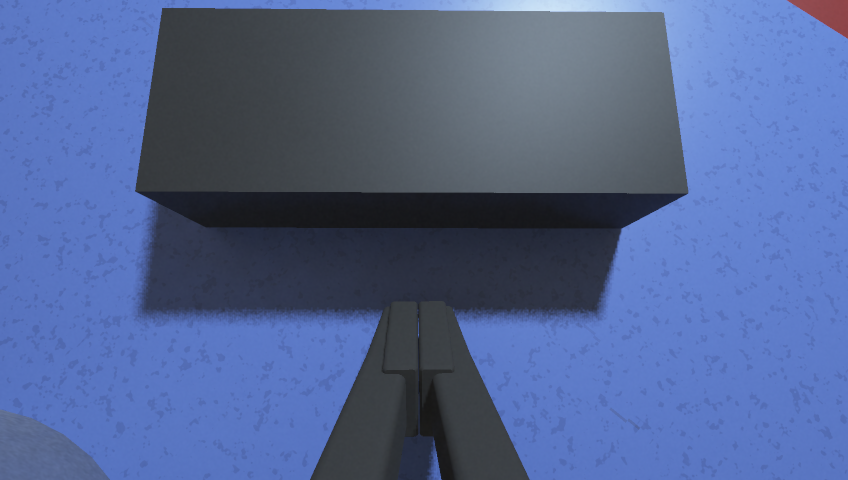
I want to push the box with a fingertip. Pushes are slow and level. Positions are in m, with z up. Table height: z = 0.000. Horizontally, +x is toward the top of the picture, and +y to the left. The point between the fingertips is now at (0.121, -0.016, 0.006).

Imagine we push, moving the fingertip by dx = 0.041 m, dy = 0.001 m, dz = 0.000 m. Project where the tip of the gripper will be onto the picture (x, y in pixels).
(416, 168)

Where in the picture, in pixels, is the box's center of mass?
(415, 129)

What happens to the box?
It slides along with almost no turn.
